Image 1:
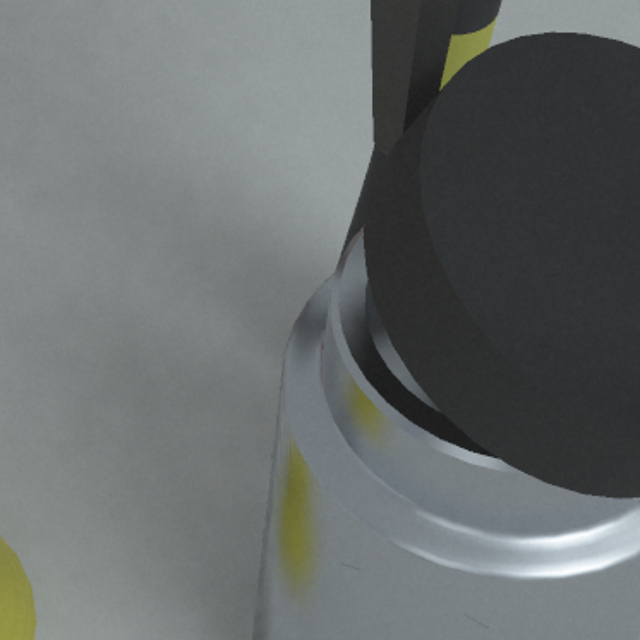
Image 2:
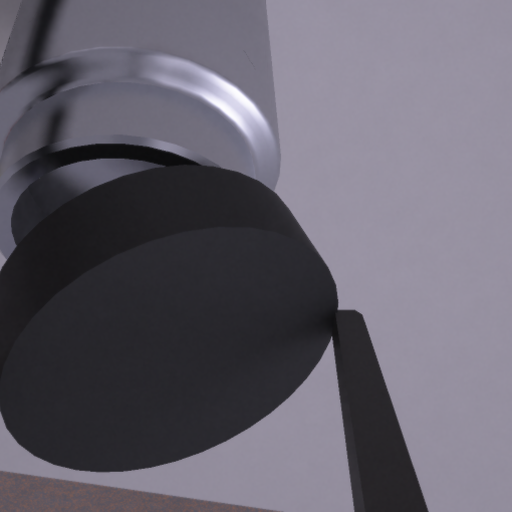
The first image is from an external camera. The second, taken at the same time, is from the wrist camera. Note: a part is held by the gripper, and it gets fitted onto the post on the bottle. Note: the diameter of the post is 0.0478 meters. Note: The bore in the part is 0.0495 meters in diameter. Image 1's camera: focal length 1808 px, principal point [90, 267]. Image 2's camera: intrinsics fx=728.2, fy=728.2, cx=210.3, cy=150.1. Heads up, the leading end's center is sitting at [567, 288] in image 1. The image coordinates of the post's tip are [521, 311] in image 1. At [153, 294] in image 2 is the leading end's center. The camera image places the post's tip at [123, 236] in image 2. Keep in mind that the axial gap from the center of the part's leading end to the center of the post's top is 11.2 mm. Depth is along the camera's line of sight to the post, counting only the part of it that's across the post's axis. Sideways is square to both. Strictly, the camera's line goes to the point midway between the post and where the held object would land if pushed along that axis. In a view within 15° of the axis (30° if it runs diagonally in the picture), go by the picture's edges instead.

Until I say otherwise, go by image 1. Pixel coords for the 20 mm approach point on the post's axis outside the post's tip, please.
[550, 205]

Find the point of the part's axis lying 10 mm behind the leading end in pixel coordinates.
[613, 248]

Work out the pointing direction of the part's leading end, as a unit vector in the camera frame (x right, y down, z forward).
[-0.30, 0.47, 0.83]

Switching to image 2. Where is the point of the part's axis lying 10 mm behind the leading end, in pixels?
[171, 339]

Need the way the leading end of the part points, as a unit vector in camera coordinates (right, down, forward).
[-0.34, -0.56, 0.75]

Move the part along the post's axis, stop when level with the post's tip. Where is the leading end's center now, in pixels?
[157, 241]

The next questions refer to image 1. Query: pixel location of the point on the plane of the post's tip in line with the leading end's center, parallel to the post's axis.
[550, 345]

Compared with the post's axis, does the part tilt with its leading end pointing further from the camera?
yes

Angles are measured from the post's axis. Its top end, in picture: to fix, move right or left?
left

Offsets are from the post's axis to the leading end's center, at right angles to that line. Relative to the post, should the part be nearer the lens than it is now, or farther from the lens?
Farther

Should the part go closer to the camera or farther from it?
Farther

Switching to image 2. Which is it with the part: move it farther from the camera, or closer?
Move it closer to the camera, 0.6 mm.
